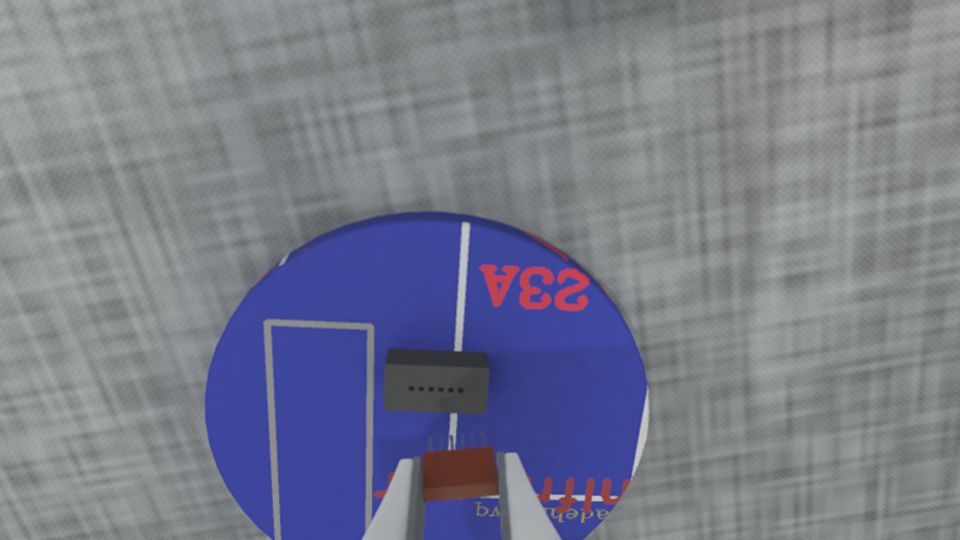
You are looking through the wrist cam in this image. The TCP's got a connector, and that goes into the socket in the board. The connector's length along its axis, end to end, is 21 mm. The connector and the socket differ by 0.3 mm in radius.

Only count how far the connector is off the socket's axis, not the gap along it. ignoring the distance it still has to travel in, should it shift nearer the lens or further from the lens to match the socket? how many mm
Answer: nearer the lens, 2.9 mm
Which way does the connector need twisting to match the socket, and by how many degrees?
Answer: Clockwise, 6.8°
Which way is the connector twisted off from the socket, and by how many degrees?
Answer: Counterclockwise, 6.8°
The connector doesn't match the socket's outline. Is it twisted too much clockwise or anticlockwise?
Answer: anticlockwise
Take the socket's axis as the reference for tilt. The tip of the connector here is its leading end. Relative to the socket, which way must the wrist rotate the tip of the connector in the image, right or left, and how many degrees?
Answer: Right, 2.1 degrees
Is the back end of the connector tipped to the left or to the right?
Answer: right
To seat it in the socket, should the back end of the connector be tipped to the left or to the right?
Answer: left
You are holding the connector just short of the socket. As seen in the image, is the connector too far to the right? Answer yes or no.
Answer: Yes
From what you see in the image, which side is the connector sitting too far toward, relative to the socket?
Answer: The right
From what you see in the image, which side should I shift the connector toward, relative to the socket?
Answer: The left
